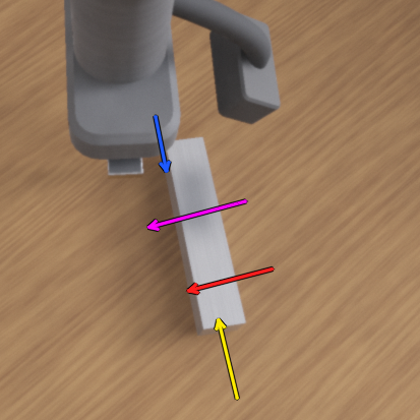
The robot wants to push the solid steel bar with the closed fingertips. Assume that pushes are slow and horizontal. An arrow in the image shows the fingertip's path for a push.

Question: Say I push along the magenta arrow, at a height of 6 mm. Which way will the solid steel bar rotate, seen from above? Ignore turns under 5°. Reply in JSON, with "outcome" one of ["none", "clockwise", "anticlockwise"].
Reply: {"outcome": "anticlockwise"}
